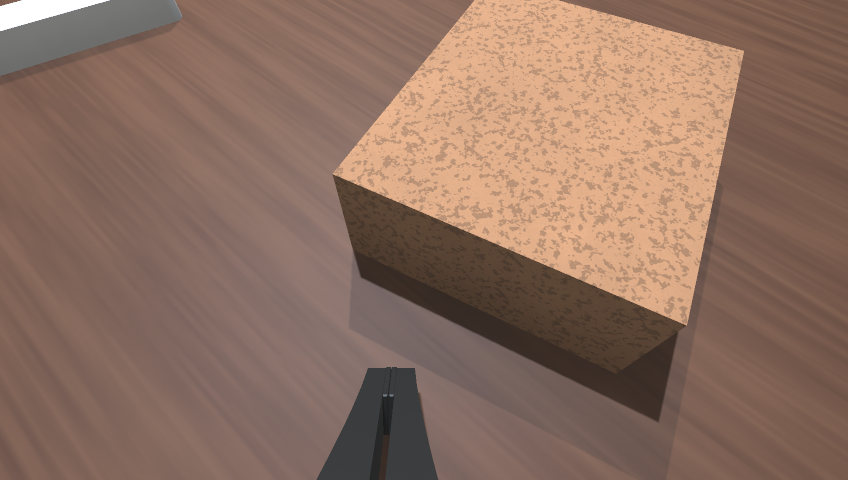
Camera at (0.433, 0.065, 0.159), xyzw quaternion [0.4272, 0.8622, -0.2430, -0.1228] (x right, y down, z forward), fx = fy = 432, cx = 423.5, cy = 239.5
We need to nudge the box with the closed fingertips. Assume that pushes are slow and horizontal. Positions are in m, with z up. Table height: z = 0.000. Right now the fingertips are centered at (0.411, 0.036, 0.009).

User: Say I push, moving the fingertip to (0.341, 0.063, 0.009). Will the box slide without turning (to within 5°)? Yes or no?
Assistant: No
